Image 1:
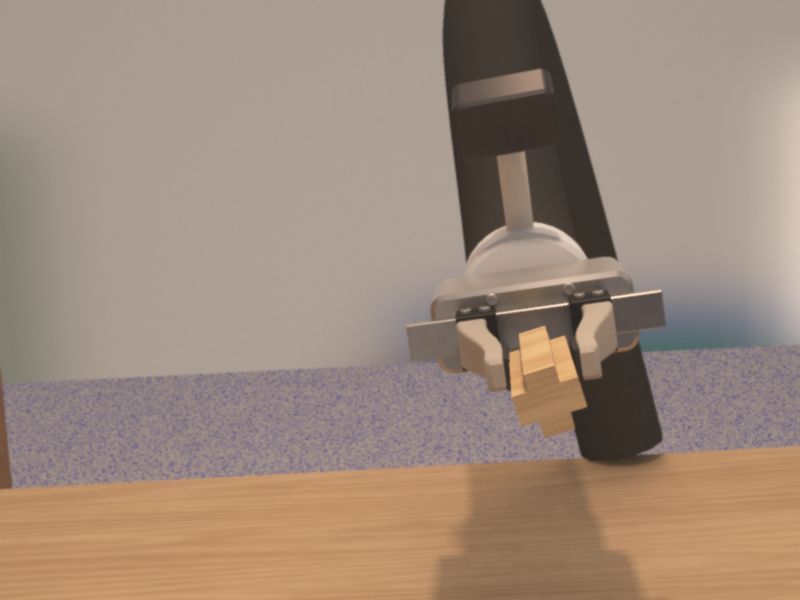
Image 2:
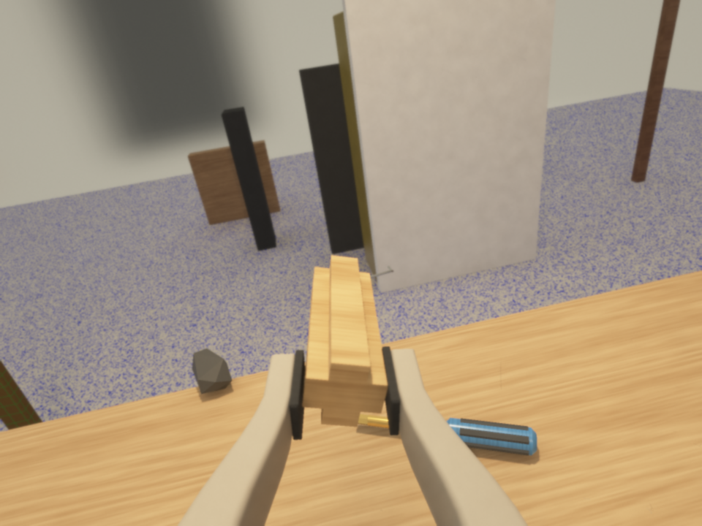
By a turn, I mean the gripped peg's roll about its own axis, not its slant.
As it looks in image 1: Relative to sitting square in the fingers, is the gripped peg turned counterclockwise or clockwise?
counterclockwise
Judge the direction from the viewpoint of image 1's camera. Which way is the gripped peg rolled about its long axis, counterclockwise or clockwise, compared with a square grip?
counterclockwise
